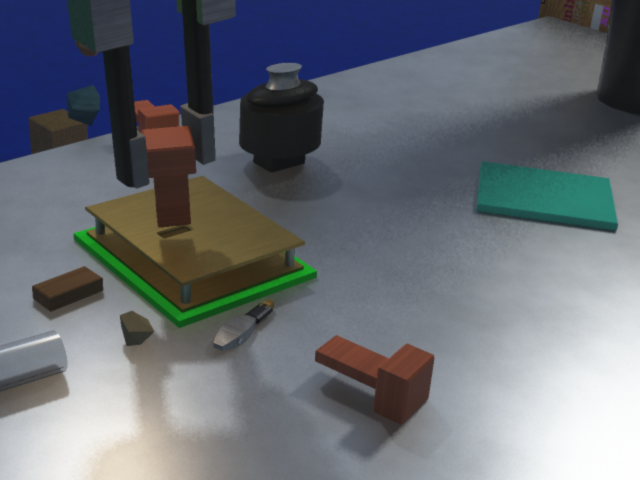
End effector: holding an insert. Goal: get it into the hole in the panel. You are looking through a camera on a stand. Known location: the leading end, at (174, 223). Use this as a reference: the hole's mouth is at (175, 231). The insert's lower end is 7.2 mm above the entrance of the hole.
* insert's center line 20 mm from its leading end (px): (171, 189)
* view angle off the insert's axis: 58°
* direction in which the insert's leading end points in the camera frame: [-0.02, 0.84, 0.54]
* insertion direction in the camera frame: [-0.07, 0.88, 0.48]
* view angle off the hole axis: 62°
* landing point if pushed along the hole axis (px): (174, 235)

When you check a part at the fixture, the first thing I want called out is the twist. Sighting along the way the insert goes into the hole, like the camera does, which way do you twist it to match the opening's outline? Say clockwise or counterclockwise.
counterclockwise

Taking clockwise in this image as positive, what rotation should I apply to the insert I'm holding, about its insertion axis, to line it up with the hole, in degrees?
-27°

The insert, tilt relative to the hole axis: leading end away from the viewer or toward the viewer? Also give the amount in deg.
4° away

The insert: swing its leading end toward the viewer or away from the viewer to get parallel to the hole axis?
toward

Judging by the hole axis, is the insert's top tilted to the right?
no

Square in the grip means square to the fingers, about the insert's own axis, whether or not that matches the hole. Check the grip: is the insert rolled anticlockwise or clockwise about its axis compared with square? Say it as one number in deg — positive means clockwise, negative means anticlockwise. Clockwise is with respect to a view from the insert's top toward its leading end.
27

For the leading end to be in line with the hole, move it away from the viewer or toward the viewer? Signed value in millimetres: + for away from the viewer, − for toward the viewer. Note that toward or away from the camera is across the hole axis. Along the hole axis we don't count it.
5

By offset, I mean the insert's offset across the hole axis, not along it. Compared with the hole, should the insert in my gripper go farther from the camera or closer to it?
It should go farther from the camera.
